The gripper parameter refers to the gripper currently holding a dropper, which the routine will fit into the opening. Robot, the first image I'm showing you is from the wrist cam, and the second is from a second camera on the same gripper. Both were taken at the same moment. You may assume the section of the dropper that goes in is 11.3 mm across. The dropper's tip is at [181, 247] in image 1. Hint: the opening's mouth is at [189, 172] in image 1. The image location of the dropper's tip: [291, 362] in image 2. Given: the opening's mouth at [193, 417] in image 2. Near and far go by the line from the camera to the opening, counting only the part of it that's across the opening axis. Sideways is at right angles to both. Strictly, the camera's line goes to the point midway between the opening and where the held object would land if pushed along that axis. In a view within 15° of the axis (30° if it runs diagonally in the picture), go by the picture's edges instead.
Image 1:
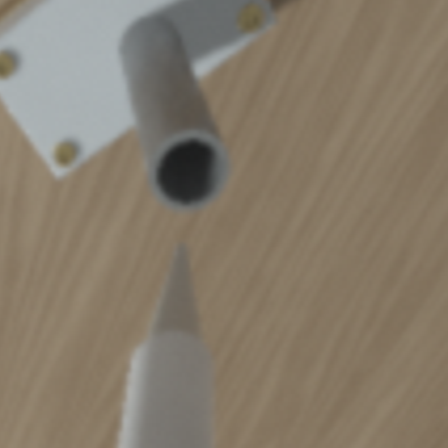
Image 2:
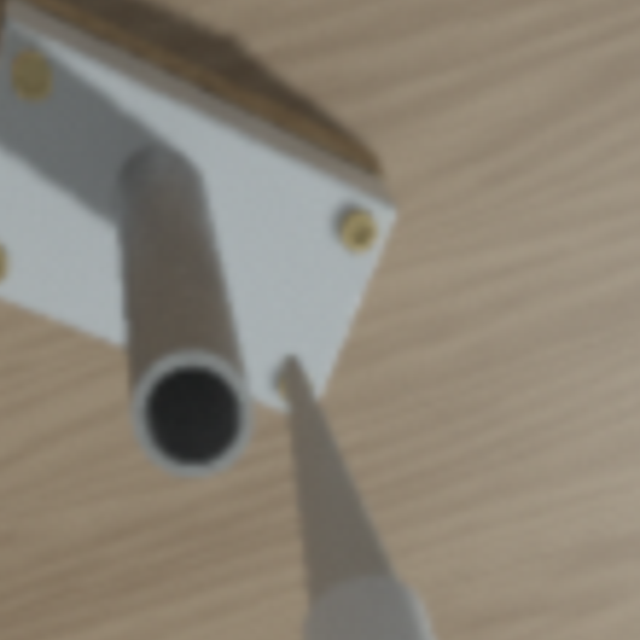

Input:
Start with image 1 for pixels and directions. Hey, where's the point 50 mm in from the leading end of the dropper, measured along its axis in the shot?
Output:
[172, 365]

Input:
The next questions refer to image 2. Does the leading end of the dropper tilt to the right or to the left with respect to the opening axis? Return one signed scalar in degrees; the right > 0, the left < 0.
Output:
-1

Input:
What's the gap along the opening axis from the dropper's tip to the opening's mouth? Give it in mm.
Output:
2.4 mm

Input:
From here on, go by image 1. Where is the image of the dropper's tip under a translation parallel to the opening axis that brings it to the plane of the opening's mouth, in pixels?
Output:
[180, 242]

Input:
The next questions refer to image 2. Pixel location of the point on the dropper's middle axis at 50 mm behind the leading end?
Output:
[362, 624]

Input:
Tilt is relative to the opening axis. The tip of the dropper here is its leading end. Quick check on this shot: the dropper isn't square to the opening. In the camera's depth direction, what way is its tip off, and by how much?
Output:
Toward the camera, 9°

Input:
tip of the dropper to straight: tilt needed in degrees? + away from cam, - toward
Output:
+9°

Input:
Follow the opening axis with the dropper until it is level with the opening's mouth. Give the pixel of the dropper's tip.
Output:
[289, 355]

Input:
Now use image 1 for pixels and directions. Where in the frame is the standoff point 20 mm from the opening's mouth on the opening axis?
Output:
[202, 214]

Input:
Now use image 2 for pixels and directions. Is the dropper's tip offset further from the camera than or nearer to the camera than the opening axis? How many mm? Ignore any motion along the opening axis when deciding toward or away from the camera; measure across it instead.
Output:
Nearer, 4.9 mm

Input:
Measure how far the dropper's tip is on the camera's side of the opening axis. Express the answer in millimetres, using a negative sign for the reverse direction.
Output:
4.9

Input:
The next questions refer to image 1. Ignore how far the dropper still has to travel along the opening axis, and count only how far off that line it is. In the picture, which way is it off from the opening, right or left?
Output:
left

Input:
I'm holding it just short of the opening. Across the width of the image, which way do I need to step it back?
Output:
To the right.
